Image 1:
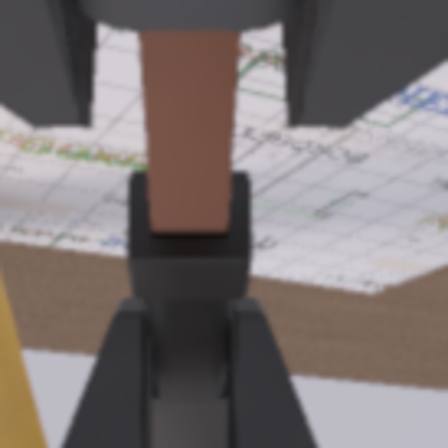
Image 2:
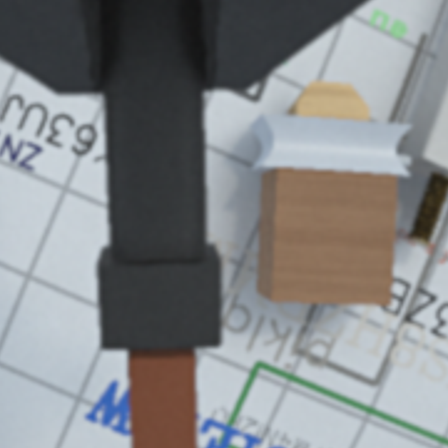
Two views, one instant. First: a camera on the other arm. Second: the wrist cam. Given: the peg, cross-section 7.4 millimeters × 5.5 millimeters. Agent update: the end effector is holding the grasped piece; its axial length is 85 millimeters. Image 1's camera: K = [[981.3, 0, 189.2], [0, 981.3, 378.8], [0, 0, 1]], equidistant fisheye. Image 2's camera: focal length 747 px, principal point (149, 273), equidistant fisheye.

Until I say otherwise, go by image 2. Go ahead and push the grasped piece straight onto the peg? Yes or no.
Yes. It's lined up and straight, so push it straight on.

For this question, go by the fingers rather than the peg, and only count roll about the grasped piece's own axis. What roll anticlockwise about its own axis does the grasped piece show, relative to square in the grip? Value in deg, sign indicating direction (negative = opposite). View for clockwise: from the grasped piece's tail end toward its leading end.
0
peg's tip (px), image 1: (189, 209)
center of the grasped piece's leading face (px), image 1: (189, 213)
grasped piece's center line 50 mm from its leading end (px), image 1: (189, 378)
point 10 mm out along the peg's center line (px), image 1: (189, 253)
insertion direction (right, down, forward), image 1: [0.00, -0.33, -0.94]
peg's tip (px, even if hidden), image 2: (161, 342)
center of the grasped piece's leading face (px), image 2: (161, 334)
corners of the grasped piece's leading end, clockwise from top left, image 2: (106, 321), (215, 318), (223, 349), (99, 352)
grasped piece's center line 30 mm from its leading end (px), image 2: (152, 52)
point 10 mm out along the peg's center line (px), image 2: (158, 252)
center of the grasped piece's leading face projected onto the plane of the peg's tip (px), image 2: (161, 342)
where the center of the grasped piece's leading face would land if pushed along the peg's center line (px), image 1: (189, 209)

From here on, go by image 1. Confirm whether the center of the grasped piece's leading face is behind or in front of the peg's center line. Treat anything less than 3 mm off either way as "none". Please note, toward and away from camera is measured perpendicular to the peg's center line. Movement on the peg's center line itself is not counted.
none
